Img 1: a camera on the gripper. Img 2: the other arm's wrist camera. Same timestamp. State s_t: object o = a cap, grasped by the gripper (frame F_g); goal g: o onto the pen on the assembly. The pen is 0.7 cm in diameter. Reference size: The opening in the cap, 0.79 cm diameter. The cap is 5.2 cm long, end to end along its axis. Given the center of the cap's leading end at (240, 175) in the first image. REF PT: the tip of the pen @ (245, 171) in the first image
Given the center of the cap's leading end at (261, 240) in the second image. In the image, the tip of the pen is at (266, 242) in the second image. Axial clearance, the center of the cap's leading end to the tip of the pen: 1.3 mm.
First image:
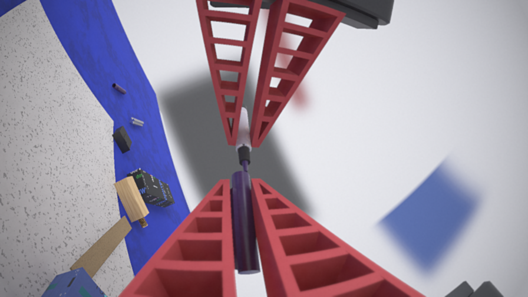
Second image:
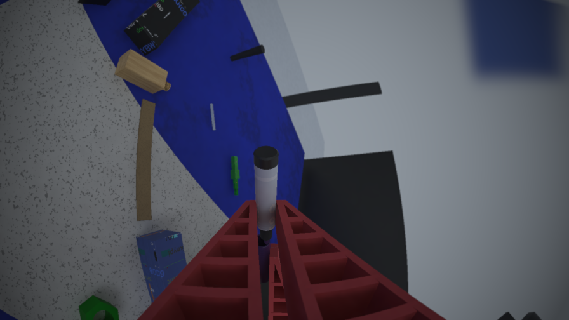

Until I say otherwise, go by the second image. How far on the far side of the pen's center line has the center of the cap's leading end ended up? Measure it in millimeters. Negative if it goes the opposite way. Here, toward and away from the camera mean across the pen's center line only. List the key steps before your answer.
The second image: leading end at (261, 240), pen at (266, 242)
The first image: leading end at (240, 175), pen at (245, 171)
Let g be the gap along the axis, d the offset away from the second image's camera, and s the offset to the right in the second image
s ≈ -2.7 mm
In the second image it looks -1.1 mm out along the axis: 0.56 g - 0.83 d - 0.02 s = -1.1
In the first image it looks 2.1 mm out along the axis: 0.78 g + 0.61 d + 0.11 s = 2.1
Solving: g = 1.3 mm, d = 2.3 mm
Answer: +2.3

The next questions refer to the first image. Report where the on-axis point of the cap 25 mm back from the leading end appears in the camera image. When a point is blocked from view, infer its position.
(243, 217)

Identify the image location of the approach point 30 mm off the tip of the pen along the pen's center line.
(250, 222)

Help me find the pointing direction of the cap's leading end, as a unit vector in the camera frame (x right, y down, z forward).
[-0.13, -0.72, 0.68]

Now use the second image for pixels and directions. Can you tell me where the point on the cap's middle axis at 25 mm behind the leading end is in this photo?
(262, 260)

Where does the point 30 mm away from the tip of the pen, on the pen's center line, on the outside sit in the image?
(266, 267)

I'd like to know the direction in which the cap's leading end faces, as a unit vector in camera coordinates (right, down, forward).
[0.05, -0.80, -0.59]

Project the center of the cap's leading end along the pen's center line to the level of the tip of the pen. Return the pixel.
(261, 239)

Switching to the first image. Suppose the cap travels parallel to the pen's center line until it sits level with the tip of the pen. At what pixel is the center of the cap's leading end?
(240, 174)

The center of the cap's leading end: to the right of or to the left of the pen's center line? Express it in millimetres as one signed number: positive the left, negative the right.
+3.0

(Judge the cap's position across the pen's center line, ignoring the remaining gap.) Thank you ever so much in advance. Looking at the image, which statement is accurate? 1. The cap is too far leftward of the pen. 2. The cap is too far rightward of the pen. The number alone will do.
1
